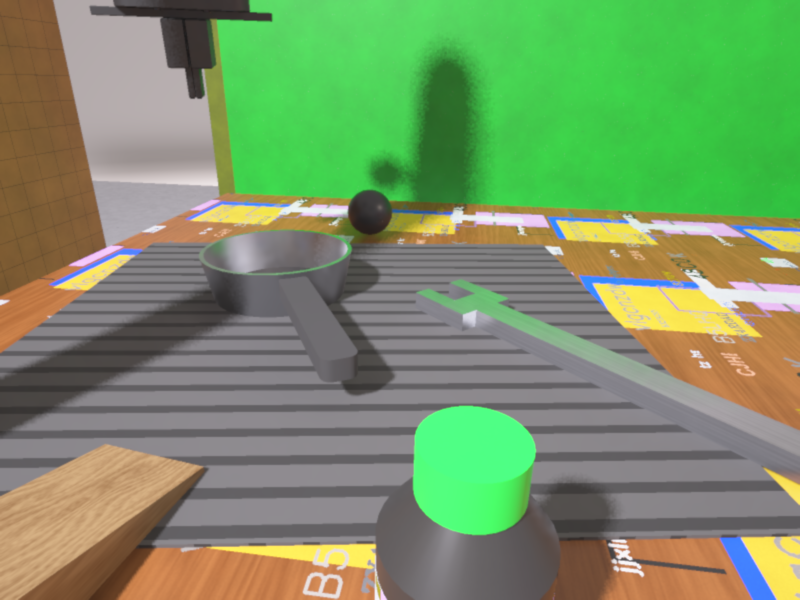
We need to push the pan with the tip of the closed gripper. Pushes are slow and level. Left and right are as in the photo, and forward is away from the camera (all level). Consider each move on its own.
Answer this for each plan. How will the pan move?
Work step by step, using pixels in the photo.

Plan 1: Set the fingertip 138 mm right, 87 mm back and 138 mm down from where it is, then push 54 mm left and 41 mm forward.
Center of mass: [282, 280]
Path: [363, 300] to [302, 279]
Looking along the push, its line passes 1 mm right of the center of mass.
That leaves almost no lever to turn it.
Answer: It slides along with almost no turn.

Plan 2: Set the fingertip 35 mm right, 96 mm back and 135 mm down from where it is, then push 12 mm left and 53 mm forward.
Center of mass: [282, 280]
Path: [223, 300] to [229, 275]
Looking along the push, its line passes 42 mm left of the center of mass.
Pushing on the left turns it clockwise.
Answer: It slides, and turns clockwise by about 30° (seen from above).
